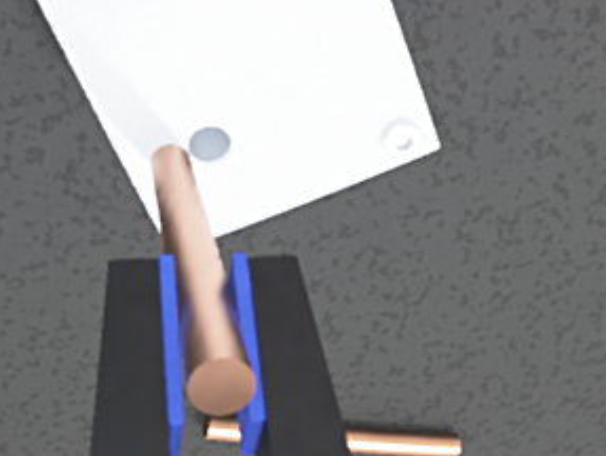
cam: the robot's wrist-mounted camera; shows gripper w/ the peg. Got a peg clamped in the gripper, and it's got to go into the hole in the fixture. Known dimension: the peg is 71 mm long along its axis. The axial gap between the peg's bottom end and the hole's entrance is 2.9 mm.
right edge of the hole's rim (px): [231, 142]

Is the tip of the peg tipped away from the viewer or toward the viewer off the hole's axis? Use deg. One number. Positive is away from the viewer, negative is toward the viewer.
15.4

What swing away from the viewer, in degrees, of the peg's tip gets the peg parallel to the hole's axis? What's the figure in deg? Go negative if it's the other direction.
-15.4

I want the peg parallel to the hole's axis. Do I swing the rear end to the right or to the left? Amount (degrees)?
left, 2.3 deg

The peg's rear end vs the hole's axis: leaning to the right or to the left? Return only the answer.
right
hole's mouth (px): [209, 146]
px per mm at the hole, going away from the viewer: 5.1
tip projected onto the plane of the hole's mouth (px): [169, 153]
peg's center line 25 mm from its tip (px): [183, 221]

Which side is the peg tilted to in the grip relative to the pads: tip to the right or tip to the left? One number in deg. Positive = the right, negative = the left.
0.0

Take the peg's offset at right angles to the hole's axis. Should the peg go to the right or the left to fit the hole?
It should go to the right.

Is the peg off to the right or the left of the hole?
It's off to the left.
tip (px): [170, 163]
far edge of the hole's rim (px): [212, 164]
